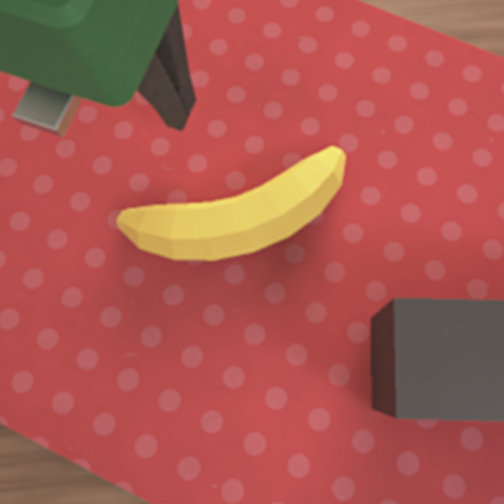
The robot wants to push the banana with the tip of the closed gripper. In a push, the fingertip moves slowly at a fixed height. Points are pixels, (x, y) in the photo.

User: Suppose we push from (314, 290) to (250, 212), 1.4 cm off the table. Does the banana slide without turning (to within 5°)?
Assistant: No.
